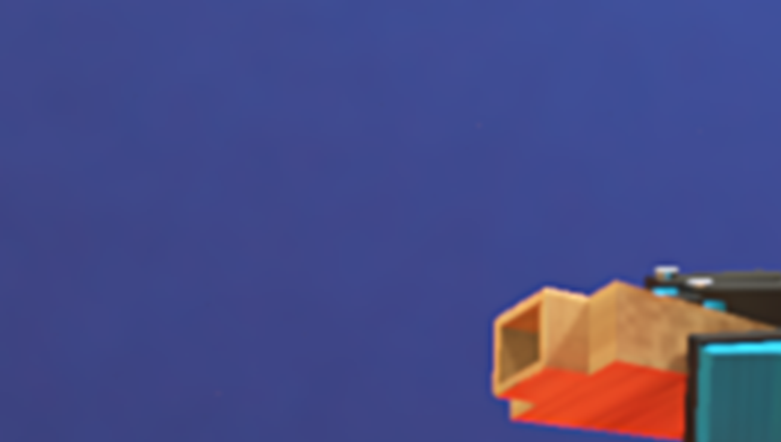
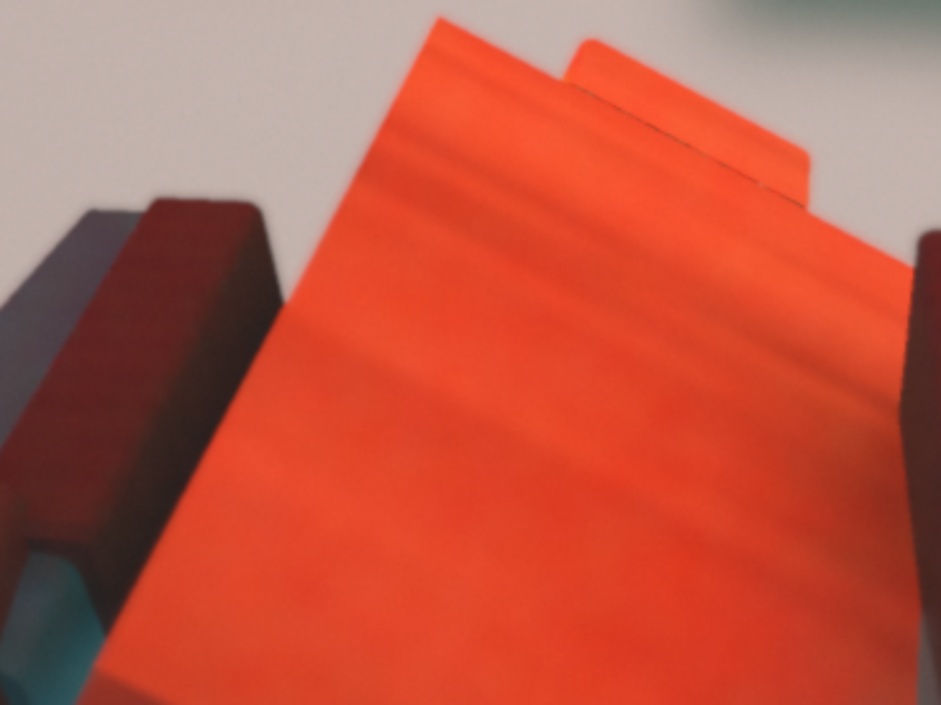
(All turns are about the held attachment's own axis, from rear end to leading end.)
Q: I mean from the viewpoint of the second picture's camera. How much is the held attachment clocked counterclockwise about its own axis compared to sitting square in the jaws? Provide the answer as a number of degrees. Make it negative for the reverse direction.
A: -28
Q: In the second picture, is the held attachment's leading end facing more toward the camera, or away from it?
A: Away
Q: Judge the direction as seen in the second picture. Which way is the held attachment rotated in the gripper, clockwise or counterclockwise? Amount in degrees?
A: Clockwise, 28°
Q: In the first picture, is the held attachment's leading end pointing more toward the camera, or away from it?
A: Toward
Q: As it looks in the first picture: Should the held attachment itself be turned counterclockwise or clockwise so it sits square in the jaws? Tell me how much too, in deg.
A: Clockwise, 28°
